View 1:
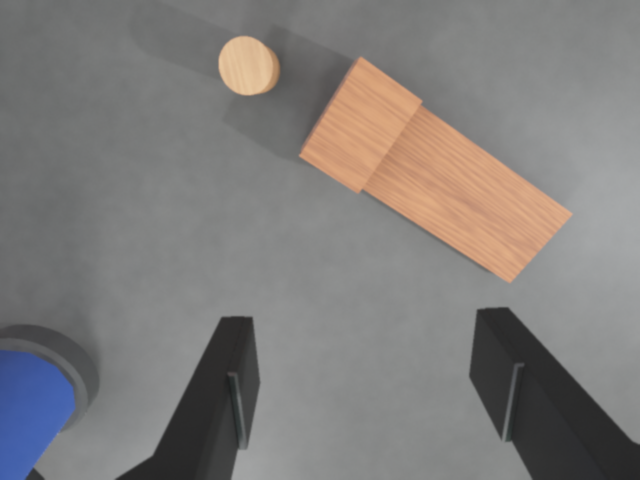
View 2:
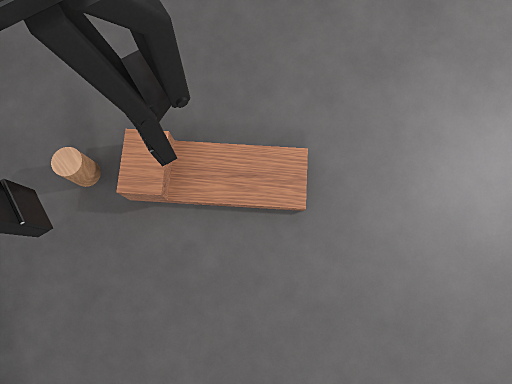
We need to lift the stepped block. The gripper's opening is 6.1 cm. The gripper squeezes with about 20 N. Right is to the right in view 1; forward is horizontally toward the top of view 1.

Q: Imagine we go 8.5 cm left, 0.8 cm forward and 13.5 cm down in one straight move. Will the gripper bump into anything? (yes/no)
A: no
